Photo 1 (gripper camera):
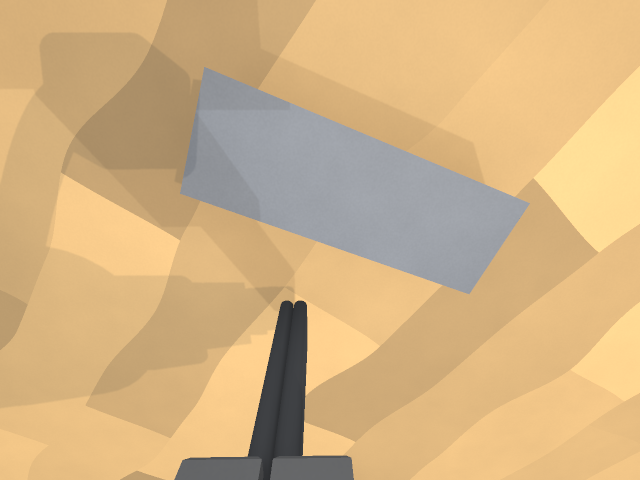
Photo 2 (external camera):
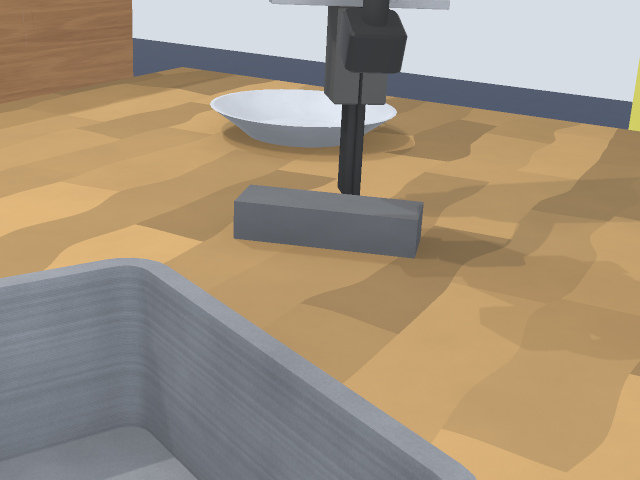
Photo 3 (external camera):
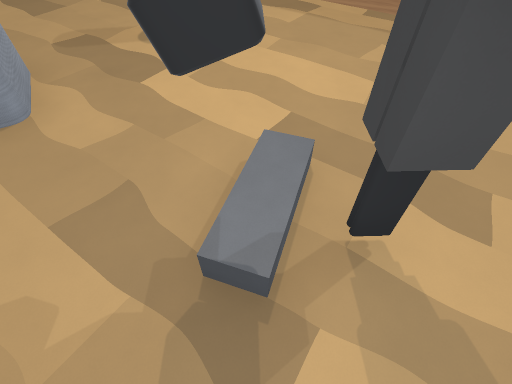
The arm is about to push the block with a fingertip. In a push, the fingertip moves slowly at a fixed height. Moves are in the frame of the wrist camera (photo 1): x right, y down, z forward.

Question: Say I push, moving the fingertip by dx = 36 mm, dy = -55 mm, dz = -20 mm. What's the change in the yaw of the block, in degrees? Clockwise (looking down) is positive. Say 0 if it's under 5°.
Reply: -32

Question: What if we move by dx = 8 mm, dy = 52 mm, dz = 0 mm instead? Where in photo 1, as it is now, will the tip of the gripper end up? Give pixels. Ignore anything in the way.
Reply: (312, 437)
